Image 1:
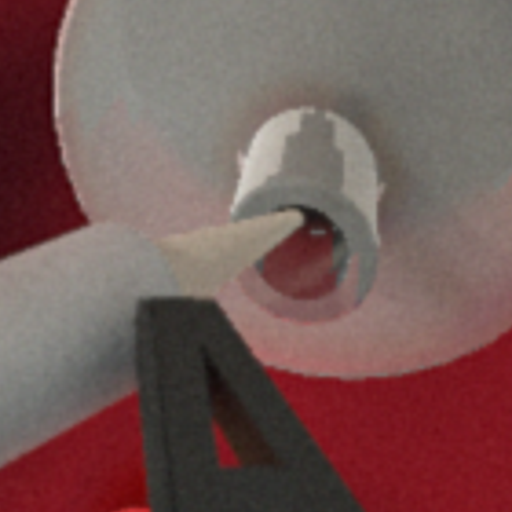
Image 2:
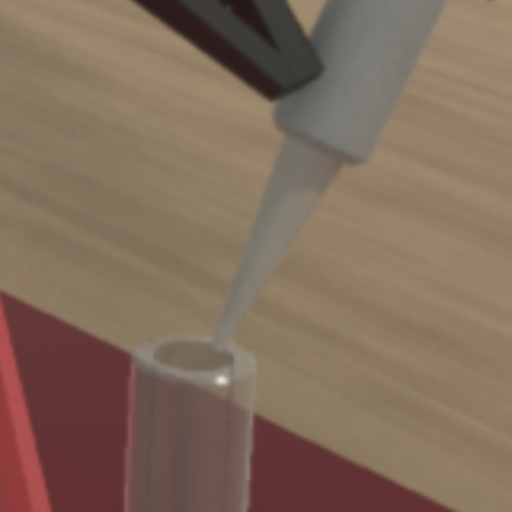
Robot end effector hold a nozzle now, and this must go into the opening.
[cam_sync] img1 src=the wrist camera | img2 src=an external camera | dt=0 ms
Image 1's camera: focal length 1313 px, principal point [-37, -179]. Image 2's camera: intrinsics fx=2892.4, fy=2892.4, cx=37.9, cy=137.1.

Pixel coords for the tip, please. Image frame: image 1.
[295, 217]
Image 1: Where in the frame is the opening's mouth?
[299, 252]
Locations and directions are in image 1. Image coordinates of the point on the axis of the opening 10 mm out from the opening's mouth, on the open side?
[293, 304]
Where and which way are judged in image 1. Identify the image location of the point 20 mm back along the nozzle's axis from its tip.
[135, 294]
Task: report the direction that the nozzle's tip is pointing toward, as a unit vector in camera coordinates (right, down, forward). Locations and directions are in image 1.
[0.69, -0.03, 0.72]
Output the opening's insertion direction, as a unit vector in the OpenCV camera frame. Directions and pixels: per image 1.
[0.29, -0.04, 0.96]
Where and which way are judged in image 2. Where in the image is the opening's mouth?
[193, 356]
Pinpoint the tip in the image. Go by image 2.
[215, 349]
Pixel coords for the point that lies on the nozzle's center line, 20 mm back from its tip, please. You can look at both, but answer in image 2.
[312, 152]
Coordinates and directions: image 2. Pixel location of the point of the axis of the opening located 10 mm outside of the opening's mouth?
[199, 254]
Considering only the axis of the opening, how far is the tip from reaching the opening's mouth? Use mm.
2 mm
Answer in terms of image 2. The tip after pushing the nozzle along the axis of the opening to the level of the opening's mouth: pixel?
[214, 368]
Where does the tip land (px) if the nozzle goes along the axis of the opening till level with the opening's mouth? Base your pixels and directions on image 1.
[296, 209]
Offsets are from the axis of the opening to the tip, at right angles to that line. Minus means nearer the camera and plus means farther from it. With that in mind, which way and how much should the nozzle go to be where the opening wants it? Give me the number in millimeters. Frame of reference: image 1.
+3 mm
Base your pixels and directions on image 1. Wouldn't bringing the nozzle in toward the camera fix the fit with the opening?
No
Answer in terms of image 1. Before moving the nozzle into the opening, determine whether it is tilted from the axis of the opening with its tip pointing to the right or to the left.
Right
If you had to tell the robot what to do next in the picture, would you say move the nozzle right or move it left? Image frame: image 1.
I'd say move it right.
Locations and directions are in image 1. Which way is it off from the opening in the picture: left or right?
Left
